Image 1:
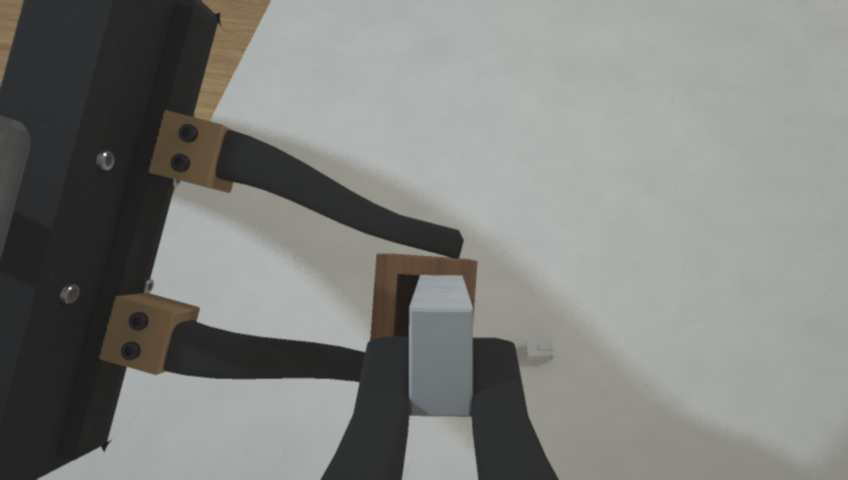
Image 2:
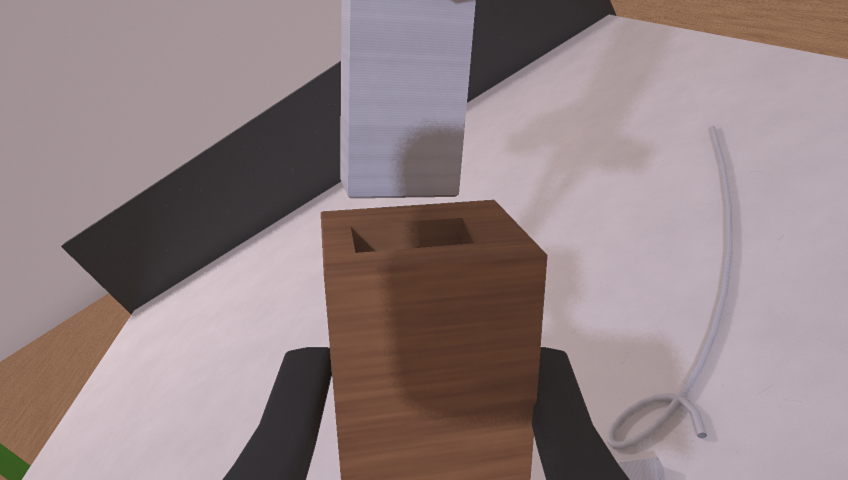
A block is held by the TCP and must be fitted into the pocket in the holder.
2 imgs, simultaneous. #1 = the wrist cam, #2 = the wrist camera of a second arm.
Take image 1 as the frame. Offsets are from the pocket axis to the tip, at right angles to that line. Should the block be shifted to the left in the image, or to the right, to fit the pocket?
It should be shifted to the left.
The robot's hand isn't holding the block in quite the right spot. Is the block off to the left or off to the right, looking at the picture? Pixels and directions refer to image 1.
It's off to the right.
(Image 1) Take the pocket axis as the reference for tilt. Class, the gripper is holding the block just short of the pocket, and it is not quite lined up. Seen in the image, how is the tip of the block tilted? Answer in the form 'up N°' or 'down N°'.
up 4°
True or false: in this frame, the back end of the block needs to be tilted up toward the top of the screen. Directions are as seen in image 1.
True
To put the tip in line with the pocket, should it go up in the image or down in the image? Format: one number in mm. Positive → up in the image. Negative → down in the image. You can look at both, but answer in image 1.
-1
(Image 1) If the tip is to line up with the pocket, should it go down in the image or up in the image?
down
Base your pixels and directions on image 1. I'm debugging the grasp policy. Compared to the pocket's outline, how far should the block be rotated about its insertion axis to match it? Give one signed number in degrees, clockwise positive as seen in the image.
4°
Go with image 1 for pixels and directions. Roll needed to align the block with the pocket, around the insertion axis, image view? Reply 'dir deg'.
cw 4
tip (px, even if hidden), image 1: (441, 311)
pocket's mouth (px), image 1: (417, 312)
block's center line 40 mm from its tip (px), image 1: (440, 358)
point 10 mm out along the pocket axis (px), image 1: (415, 317)
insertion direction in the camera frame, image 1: [0.02, 0.02, 1.00]
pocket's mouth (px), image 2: (412, 234)
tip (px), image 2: (398, 189)
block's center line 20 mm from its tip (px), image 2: (404, 42)
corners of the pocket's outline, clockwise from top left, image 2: (350, 225), (462, 217), (480, 242), (355, 252)
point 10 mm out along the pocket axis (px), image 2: (411, 163)
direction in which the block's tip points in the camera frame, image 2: [-0.06, 0.93, 0.36]
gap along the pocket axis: 5 mm
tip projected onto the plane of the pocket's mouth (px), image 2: (398, 221)
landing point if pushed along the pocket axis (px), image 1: (440, 308)
